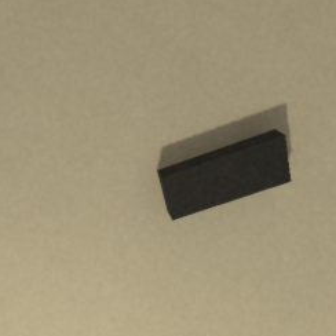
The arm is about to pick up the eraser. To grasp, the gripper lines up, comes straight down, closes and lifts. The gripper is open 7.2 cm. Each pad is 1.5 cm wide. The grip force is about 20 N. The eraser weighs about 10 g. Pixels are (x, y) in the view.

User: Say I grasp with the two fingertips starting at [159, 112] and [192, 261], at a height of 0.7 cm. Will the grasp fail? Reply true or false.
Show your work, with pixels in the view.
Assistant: Way in: clear.
The fingers overlap it by 0.4 cm from their tips.
Width at the pads: 2.0 cm
Once gripped, the pads press on it head-on.
Weight: about 10 g
Center of mass: [222, 175], 2.1 cm horizontally from the middle of where it's gripped
The pads can hold that.
Answer: false
